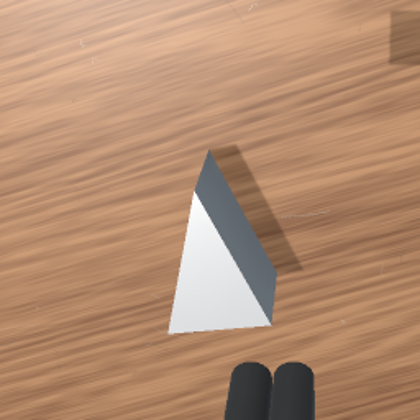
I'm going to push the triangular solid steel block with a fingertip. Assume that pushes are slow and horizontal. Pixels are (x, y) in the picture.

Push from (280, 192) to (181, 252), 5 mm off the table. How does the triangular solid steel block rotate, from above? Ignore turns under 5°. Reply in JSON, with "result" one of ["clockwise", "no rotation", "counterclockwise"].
{"result": "counterclockwise"}
